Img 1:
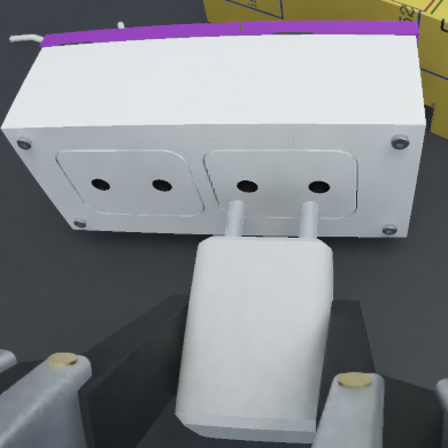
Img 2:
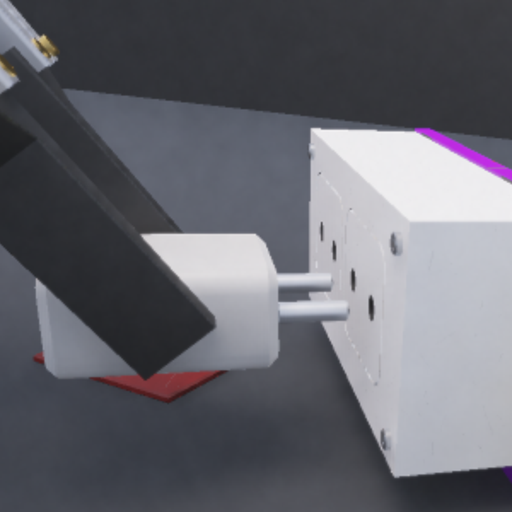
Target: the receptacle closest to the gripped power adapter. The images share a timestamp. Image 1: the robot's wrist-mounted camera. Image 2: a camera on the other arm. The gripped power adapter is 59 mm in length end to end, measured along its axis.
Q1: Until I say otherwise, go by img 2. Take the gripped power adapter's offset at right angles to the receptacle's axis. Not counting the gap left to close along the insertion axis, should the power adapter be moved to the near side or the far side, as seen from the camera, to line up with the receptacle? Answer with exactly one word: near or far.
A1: near

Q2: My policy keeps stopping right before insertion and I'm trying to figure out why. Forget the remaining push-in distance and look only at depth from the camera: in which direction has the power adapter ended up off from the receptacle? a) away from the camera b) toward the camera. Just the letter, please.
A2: a

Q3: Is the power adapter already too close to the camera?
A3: No
